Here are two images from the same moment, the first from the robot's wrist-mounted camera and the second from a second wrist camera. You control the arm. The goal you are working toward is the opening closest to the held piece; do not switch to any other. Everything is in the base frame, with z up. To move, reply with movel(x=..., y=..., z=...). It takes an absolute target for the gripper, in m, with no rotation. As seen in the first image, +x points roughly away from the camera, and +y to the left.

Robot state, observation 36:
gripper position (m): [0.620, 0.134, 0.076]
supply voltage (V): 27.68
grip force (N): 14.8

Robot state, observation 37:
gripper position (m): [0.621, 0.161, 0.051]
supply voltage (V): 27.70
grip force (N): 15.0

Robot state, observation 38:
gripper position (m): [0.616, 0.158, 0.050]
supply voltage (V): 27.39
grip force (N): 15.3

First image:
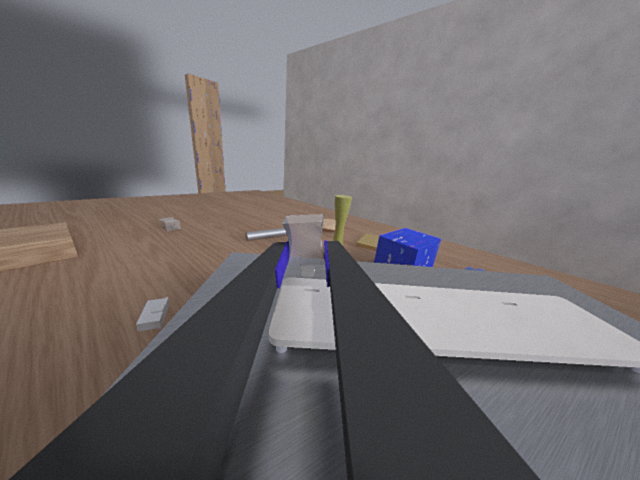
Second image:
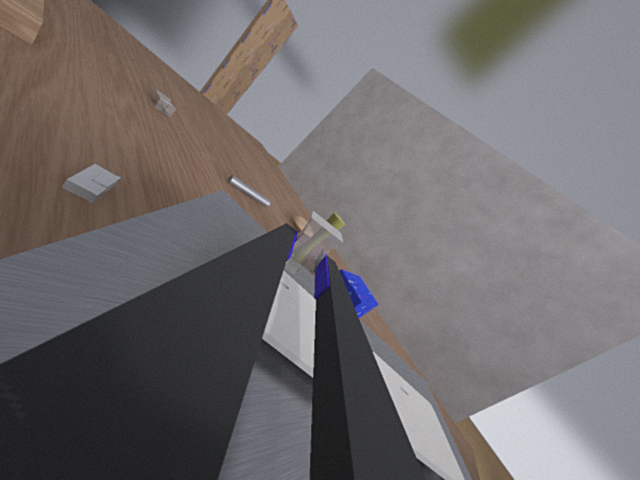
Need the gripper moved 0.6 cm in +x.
movel(x=0.622, y=0.158, z=0.050)
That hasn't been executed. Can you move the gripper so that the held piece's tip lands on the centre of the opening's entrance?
movel(x=0.612, y=0.155, z=0.044)
